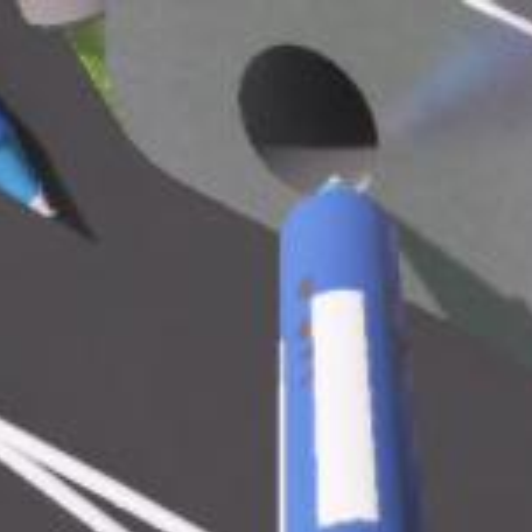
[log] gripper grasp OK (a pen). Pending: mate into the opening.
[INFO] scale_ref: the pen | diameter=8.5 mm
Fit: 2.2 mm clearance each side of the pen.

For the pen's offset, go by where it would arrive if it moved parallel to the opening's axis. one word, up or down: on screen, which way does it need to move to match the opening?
up
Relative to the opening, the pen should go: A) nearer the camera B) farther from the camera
B
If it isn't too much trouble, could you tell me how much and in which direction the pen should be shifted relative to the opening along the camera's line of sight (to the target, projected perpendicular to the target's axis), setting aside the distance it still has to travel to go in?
1.2 mm away from the camera
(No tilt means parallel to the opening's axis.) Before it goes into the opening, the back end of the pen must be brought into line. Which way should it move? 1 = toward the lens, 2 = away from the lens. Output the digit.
2
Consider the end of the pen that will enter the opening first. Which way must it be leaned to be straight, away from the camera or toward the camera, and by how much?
Toward the camera, 30°
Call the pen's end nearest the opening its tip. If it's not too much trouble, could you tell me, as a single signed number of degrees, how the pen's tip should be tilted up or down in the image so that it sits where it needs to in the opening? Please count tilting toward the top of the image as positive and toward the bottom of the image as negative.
-18°
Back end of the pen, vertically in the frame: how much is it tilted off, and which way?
18°, down
